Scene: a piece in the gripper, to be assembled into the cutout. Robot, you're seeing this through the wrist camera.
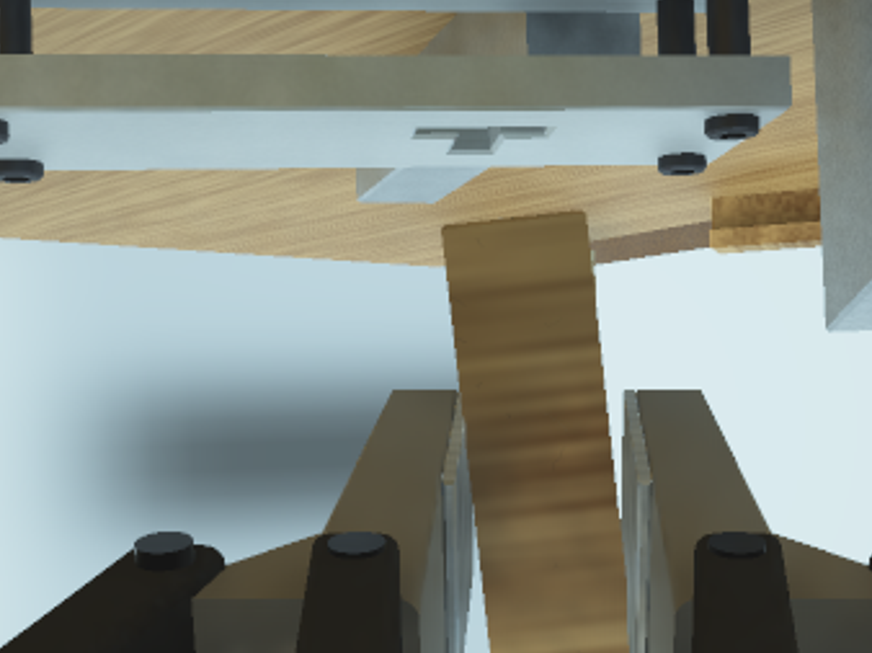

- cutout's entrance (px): (477, 141)
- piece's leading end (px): (514, 222)
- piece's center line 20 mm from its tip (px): (534, 404)
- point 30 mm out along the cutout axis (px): (487, 388)
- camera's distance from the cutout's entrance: 19.0 cm
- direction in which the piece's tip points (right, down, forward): [-0.11, -0.99, -0.06]
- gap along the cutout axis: 13 mm
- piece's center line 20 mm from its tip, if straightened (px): (521, 405)
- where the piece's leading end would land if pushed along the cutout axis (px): (509, 105)
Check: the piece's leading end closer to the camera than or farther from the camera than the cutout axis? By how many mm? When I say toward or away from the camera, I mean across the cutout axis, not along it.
19 mm closer
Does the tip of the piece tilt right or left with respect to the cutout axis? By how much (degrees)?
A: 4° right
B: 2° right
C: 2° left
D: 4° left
D
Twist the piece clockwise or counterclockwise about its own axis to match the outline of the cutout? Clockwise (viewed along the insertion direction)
clockwise
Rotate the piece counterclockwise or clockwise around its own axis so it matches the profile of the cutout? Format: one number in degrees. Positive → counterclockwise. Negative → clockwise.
-9
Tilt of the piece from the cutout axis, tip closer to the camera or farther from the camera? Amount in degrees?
4° closer
